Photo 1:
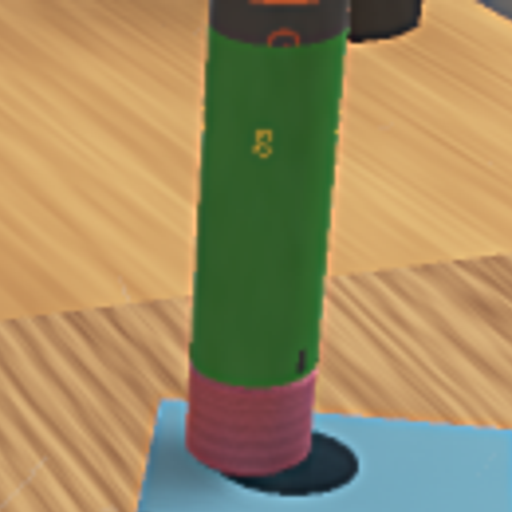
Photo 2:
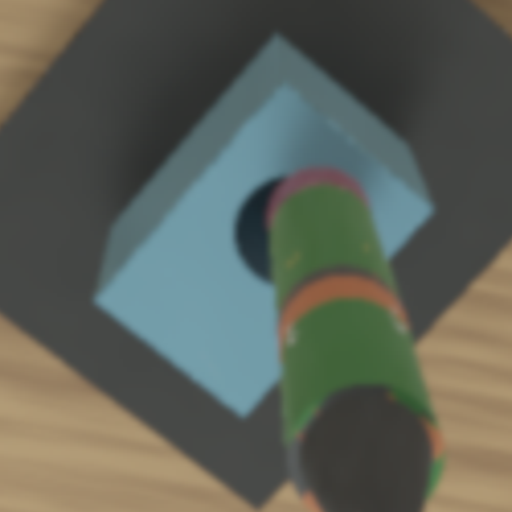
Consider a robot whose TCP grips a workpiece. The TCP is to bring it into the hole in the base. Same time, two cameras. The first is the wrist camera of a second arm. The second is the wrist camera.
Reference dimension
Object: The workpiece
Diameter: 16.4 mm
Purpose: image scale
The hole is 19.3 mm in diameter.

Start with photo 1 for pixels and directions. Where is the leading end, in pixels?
(246, 449)
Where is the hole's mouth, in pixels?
(284, 460)
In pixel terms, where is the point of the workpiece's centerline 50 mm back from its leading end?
(274, 75)
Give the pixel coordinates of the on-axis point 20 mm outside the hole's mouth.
(301, 317)
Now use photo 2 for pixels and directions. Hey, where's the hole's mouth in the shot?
(292, 232)
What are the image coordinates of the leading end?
(319, 214)
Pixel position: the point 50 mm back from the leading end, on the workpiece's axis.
(338, 310)
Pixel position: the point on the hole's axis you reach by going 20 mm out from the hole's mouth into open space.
(297, 271)
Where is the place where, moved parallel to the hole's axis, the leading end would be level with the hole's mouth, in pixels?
(319, 214)
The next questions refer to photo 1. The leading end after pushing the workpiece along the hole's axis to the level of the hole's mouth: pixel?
(246, 452)
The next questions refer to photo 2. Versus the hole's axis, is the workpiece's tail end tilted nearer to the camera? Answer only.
Yes
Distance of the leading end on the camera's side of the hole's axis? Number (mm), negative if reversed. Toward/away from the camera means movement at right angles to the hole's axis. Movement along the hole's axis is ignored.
2.4
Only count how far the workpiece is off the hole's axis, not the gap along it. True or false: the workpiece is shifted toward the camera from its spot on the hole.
True
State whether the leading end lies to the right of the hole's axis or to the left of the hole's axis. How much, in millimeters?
Right, 4.6 mm
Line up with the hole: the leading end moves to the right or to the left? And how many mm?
Left, 4.6 mm
